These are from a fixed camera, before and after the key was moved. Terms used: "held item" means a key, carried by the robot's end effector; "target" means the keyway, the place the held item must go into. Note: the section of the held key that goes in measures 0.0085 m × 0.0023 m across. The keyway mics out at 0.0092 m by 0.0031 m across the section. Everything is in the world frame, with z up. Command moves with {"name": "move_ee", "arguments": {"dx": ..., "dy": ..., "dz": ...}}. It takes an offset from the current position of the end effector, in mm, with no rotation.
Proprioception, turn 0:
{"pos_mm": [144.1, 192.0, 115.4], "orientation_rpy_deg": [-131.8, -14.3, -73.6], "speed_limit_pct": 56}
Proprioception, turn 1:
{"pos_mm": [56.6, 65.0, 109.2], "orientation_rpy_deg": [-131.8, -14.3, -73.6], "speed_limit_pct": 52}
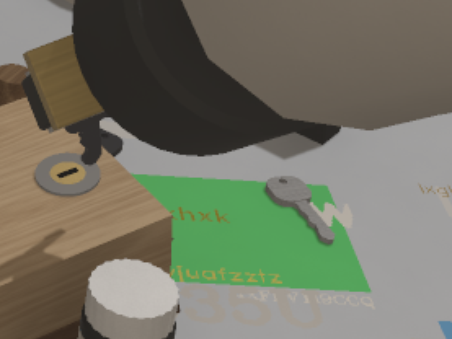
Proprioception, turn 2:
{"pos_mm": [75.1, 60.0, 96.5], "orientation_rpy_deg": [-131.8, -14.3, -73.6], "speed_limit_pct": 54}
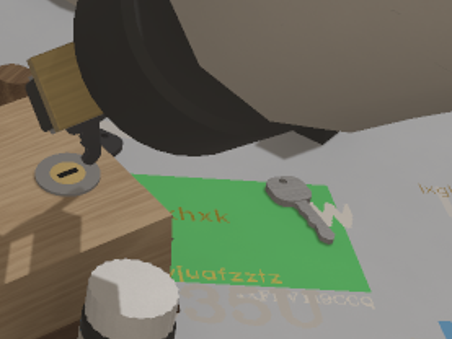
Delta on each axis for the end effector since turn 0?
[-69.0, -132.0, -18.9]
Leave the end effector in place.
{"name": "move_ee", "arguments": {"dx": 0.0, "dy": 0.0, "dz": 0.0}}
